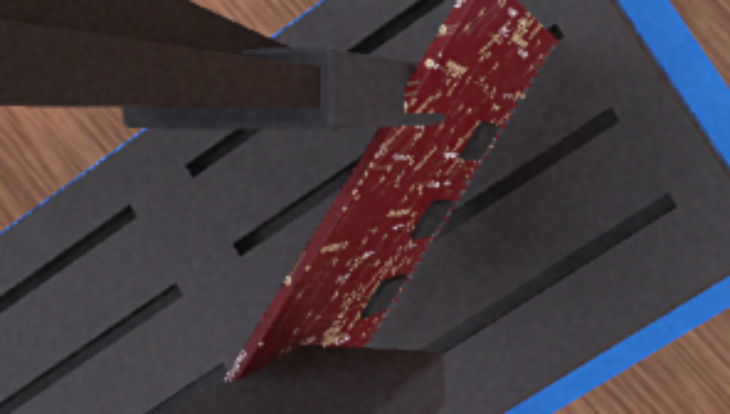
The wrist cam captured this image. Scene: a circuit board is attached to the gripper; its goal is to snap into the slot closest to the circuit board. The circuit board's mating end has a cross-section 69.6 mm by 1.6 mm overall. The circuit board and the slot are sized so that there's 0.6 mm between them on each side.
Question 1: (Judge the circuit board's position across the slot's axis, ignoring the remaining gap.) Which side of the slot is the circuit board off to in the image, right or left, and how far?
Right, 1.6 mm
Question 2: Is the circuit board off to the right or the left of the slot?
It's off to the right.
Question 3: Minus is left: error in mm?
1.6 mm
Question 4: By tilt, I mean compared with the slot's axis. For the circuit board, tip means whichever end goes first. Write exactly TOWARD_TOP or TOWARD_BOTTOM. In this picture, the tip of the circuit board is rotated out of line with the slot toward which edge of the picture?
TOWARD_BOTTOM
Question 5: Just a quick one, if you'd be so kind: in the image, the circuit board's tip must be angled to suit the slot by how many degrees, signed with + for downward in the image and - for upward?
-3°
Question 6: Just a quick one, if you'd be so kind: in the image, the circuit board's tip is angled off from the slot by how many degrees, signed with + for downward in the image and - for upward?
+3°
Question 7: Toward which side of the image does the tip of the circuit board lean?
Left
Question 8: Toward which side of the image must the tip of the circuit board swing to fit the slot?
Right
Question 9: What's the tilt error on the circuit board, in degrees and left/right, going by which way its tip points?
2° left
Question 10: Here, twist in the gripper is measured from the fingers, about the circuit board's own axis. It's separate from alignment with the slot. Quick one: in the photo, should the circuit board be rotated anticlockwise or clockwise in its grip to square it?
It should be rotated anticlockwise in its grip.
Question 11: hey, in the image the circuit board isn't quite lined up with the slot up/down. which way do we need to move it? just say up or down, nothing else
down
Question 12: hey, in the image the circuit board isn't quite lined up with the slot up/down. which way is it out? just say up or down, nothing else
up
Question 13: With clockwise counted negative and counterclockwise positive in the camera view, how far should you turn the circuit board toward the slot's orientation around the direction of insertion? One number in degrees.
-25°
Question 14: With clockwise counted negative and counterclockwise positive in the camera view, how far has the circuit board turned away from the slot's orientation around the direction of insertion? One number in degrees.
+25°
